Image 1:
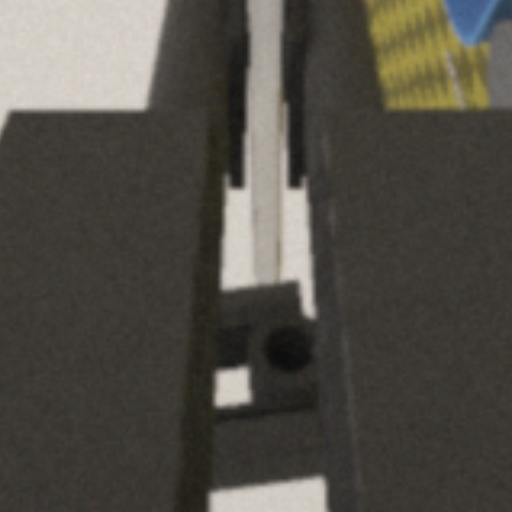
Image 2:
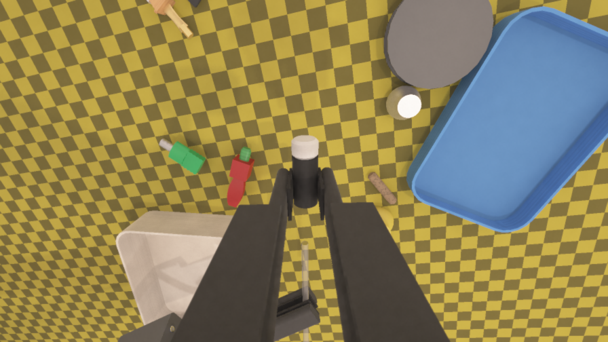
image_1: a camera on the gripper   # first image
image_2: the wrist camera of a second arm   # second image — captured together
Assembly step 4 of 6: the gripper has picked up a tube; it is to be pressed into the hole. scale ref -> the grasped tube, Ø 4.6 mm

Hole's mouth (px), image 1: (289, 349)
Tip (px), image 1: (266, 274)
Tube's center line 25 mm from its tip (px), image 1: (266, 190)
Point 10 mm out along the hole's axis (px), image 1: (289, 323)
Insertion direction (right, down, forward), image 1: [0.00, 0.66, 0.75]
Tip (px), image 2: (304, 242)
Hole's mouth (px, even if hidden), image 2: (305, 201)
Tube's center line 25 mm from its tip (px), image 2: (305, 270)
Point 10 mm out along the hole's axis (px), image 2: (305, 215)
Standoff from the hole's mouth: 29.4 mm
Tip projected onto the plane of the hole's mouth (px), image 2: (304, 205)
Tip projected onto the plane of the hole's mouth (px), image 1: (267, 355)
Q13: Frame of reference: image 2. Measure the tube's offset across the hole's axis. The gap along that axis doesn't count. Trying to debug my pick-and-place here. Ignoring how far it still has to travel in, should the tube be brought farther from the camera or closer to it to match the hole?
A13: Farther
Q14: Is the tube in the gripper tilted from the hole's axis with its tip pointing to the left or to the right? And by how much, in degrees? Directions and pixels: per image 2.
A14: 0°
